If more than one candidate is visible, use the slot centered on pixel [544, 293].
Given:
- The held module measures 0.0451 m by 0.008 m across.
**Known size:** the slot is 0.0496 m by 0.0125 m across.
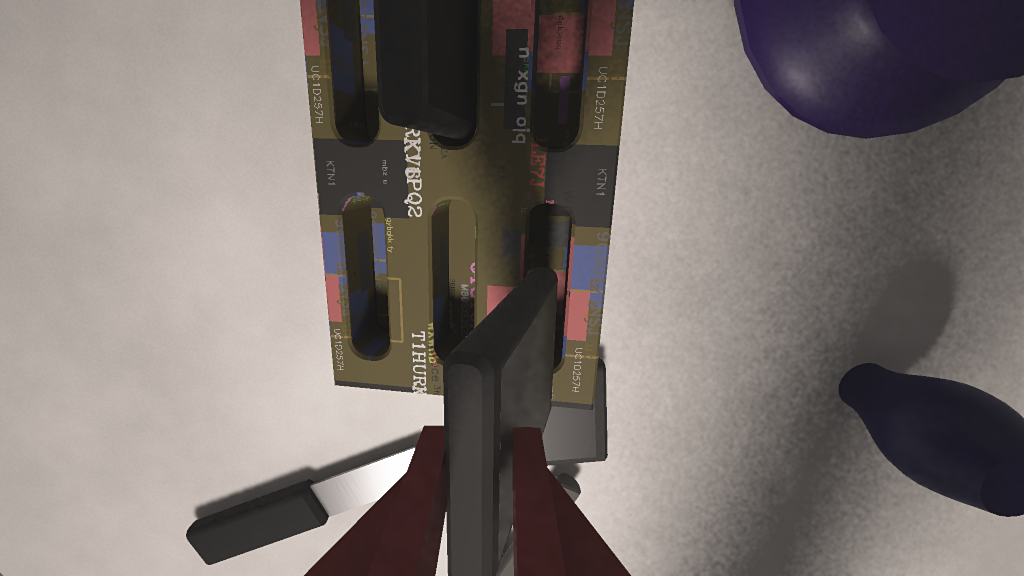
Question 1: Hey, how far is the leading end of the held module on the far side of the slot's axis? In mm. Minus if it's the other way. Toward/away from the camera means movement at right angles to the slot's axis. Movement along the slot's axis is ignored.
+14
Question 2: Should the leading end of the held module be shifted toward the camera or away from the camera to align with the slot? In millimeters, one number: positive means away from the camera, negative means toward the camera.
-14
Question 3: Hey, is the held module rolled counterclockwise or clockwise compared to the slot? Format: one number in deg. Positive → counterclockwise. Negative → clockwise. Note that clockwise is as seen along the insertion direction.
+1.0
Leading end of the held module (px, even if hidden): (541, 343)
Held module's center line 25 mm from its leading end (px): (519, 384)
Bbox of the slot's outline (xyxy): [519, 204, 571, 372]
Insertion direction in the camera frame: [0.13, -0.27, 0.95]
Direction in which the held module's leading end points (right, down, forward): [0.29, -0.25, 0.93]
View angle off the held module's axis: 25.3°
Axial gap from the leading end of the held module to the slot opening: 2 mm
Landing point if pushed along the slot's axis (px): (541, 340)
